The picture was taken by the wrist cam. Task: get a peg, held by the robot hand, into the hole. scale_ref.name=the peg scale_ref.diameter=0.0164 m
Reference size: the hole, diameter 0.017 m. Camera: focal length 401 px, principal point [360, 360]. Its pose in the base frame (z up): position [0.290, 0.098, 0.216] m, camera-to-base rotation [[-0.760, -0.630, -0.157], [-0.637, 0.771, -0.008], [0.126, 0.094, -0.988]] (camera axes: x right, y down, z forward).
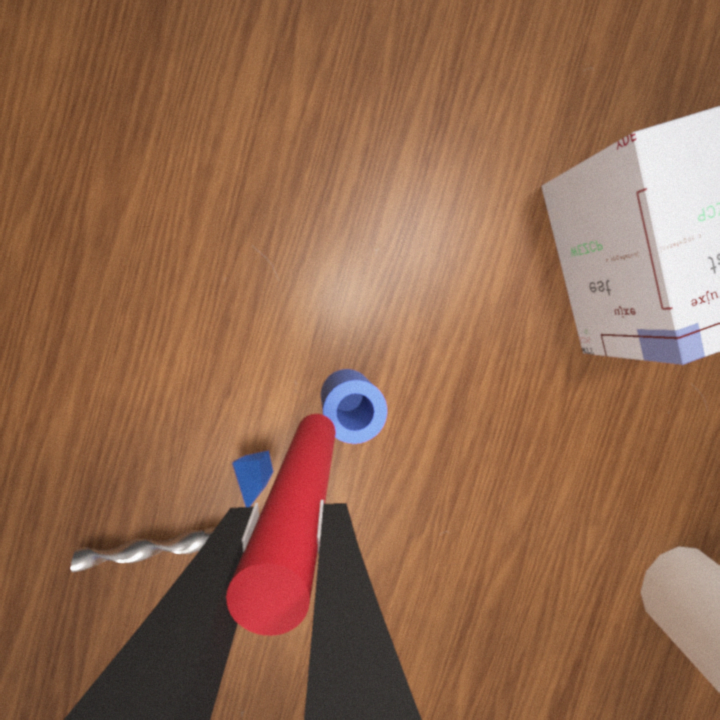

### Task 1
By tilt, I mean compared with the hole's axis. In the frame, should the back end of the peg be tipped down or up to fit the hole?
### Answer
up
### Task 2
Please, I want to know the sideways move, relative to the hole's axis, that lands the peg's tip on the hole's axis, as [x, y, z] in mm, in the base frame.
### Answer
[-9.0, -16.2, 0.0]
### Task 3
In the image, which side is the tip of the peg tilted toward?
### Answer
Right
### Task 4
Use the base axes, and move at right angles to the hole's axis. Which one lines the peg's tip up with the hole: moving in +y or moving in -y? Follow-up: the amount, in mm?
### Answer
16.2 mm -y
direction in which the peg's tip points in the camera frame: [0.00, -0.18, 0.98]
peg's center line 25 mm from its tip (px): [309, 457]
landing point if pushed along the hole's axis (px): [316, 428]
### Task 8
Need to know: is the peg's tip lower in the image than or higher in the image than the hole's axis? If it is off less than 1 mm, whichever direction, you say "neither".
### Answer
lower
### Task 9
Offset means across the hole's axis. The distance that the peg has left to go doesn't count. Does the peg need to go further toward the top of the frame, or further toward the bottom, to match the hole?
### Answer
Further toward the top
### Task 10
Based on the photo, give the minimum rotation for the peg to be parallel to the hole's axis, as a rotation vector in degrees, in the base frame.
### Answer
[8, -2, 0]
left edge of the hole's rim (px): [336, 412]
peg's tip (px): [316, 432]
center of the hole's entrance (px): [355, 412]
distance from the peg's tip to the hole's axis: 18.6 mm
